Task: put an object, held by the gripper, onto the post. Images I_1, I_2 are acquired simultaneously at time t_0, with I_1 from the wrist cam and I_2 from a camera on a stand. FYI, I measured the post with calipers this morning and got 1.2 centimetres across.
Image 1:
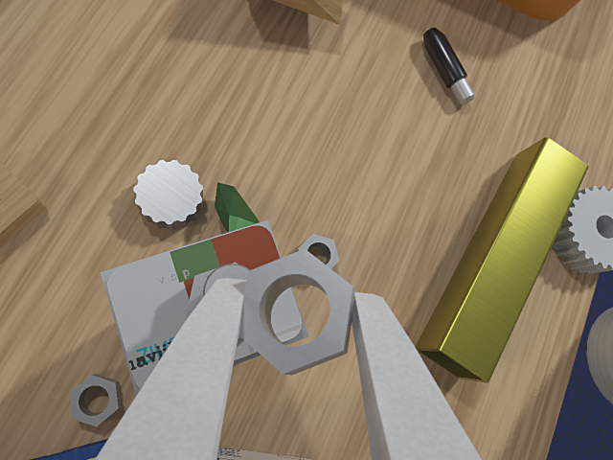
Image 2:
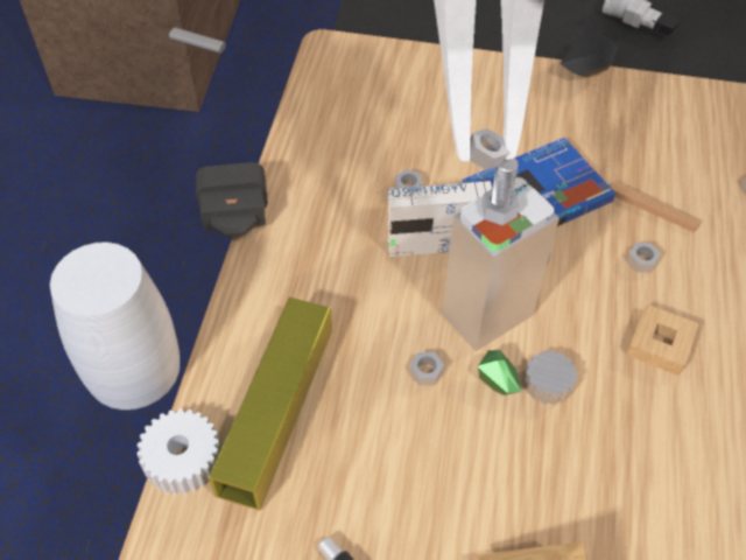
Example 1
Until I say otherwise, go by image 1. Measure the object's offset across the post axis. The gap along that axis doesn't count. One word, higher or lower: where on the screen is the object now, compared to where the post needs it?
lower
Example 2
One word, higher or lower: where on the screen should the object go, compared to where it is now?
higher
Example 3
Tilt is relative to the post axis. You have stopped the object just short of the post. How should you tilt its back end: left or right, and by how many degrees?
Right, 19°
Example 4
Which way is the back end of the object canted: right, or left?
It's canted left.
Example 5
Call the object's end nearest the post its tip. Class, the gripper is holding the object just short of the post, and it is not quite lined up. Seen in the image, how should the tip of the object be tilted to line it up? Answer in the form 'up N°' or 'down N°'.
up 4°
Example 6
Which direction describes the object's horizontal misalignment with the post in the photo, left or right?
Right
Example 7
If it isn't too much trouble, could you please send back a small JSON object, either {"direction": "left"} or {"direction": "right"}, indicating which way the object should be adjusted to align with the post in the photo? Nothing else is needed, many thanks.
{"direction": "left"}
